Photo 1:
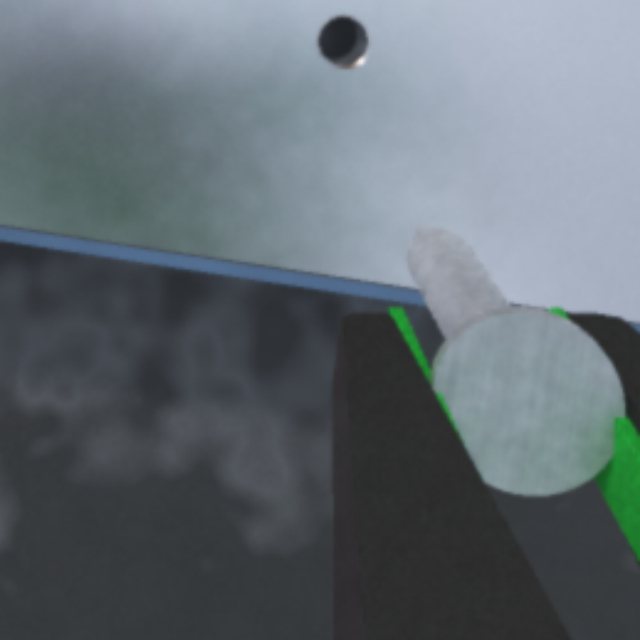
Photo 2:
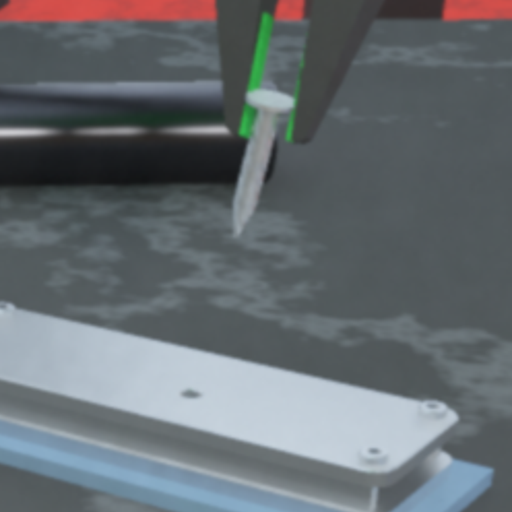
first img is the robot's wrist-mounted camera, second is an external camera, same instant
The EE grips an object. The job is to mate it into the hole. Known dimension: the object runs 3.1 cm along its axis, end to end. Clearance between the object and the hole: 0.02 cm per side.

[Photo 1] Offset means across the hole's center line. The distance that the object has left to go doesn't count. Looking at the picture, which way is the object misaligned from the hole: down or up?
Down
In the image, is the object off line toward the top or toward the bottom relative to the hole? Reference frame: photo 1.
Toward the bottom
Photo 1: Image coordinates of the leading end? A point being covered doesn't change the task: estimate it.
[421, 229]
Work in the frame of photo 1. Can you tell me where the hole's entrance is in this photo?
[344, 41]
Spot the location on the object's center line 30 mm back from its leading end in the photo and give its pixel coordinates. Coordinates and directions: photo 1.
[522, 396]
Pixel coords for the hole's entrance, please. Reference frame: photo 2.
[190, 393]
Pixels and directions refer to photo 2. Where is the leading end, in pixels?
[236, 237]
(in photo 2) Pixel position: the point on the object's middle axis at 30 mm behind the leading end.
[270, 103]
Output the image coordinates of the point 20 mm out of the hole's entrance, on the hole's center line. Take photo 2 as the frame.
[197, 308]
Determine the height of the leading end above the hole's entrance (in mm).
35 mm
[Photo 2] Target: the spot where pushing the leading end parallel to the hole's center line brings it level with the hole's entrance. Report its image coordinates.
[223, 384]
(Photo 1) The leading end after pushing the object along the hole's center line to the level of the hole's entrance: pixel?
[299, 119]
